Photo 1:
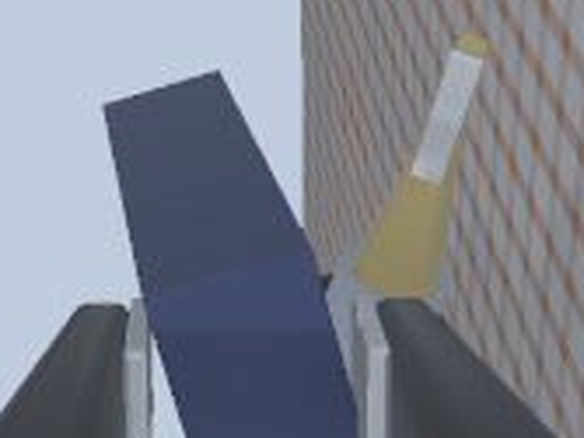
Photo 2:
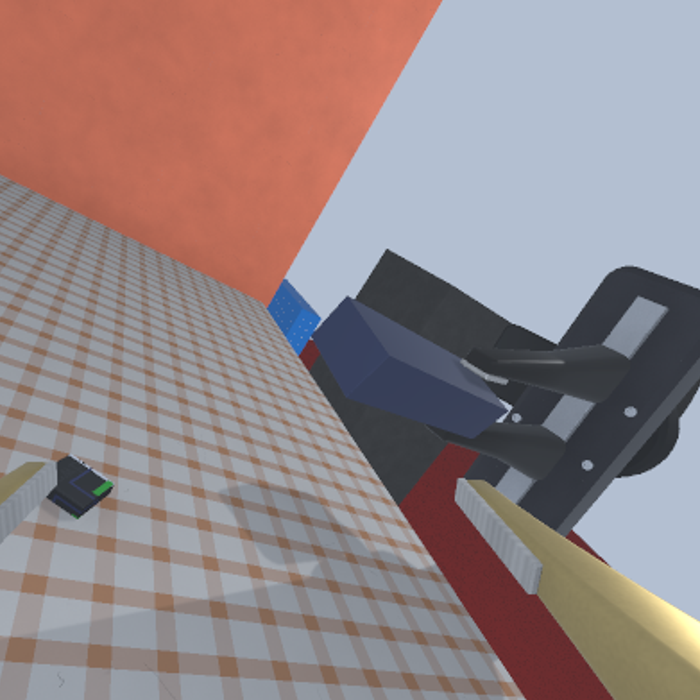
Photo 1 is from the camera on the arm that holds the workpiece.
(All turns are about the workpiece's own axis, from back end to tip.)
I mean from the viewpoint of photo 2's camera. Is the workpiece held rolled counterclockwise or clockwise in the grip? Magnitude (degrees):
Clockwise, 15°

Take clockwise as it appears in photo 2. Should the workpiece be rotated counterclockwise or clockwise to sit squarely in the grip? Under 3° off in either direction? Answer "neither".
Counterclockwise
